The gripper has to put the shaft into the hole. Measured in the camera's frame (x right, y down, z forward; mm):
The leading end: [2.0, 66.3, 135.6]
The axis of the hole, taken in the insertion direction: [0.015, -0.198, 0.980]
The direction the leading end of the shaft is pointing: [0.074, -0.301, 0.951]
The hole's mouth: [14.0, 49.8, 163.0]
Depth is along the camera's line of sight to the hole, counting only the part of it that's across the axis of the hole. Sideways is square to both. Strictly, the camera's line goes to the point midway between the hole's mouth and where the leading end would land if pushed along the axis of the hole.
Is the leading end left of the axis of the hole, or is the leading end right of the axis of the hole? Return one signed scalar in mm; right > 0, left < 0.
-12
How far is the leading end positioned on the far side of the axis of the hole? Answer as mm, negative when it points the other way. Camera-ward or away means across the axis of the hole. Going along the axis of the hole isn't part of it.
10
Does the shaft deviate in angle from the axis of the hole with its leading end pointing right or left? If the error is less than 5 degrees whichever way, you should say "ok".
ok
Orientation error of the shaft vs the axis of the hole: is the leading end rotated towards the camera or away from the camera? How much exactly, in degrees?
6 degrees towards
